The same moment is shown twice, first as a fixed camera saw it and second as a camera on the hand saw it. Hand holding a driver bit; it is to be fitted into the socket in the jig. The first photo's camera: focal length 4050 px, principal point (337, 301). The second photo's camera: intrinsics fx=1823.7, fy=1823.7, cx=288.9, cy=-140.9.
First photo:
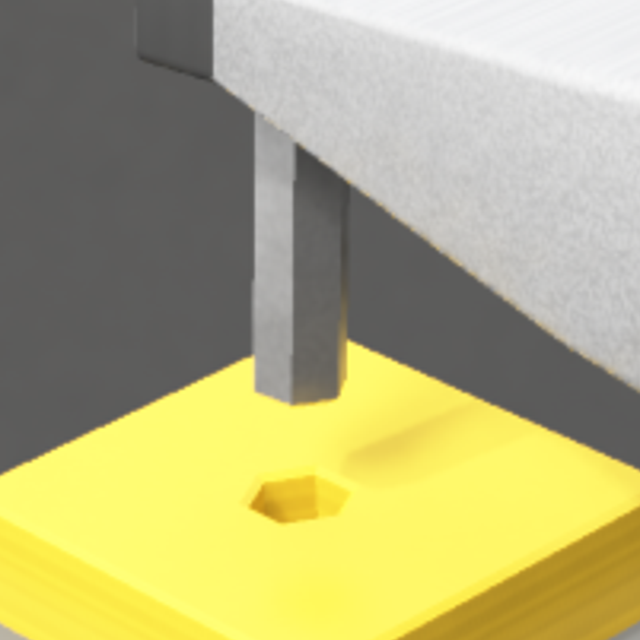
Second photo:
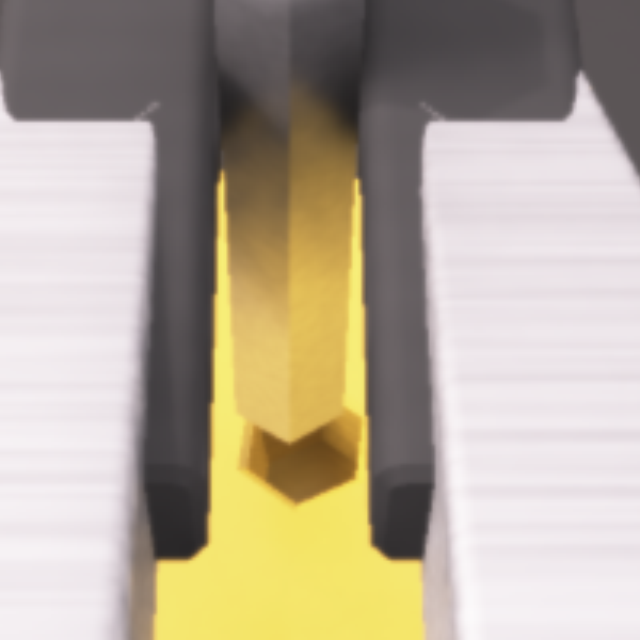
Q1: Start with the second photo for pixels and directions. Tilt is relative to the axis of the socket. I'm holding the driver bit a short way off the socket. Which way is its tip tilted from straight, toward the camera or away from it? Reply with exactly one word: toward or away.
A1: away
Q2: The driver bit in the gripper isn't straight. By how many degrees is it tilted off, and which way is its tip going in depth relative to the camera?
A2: 1.6°, tip away from the camera
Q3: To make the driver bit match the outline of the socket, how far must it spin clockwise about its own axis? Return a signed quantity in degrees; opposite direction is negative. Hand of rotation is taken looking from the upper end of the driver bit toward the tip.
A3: +7.5
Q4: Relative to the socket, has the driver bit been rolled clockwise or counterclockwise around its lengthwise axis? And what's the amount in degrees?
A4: Counterclockwise, 7.5 deg
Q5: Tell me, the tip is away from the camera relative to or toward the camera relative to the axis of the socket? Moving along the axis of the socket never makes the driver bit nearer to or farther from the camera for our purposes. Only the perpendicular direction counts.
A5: Toward
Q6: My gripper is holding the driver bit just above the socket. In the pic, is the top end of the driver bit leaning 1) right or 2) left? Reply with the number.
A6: 1
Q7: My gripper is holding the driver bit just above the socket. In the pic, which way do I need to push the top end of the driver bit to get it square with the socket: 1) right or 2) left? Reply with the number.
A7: 2
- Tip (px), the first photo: (300, 390)
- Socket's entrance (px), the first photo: (299, 494)
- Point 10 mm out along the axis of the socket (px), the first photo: (291, 372)
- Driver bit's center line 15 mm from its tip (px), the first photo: (302, 195)
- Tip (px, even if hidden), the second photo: (289, 387)
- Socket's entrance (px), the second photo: (304, 440)
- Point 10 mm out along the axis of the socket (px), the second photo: (290, 363)
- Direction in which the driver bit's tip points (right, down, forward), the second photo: [0.00, 0.66, 0.75]
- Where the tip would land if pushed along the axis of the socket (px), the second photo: (302, 454)
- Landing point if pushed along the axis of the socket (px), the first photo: (307, 498)
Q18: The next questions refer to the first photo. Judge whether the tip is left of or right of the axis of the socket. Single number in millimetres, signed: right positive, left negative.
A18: +0.6
